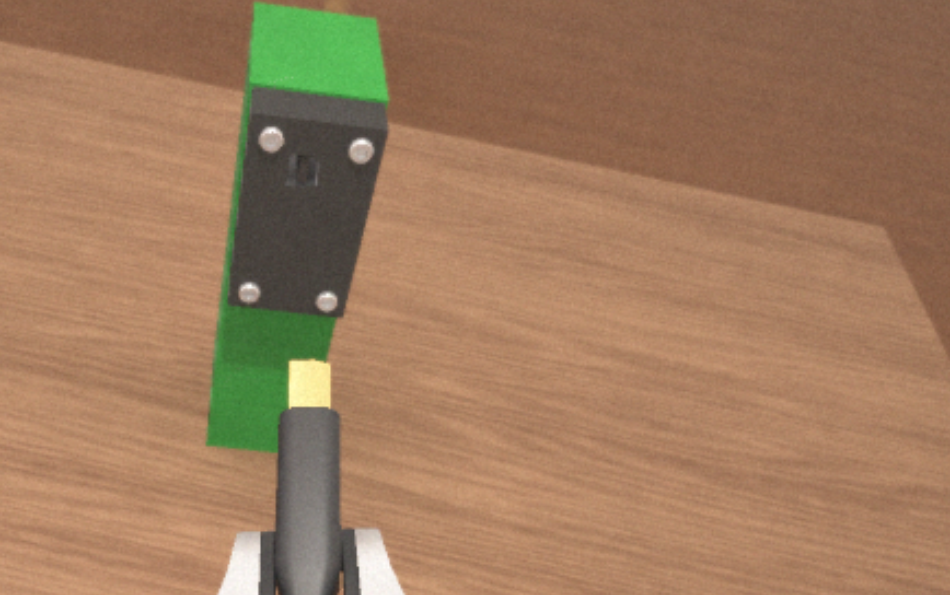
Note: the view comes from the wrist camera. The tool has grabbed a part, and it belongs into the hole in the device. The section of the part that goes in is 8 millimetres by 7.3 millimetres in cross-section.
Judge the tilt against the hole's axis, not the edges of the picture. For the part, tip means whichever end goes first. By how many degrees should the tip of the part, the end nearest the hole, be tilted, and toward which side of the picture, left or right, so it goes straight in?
1.9° to the left
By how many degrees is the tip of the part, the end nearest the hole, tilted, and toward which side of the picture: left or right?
1.9° to the right
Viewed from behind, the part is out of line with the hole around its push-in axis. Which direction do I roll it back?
Clockwise
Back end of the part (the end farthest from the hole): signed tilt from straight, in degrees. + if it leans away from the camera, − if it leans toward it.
13.3°
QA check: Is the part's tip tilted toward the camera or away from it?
The tip is tilted 13.3° toward the camera.
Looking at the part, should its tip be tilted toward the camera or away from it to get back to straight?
away
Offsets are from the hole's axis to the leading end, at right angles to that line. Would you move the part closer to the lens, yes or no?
No
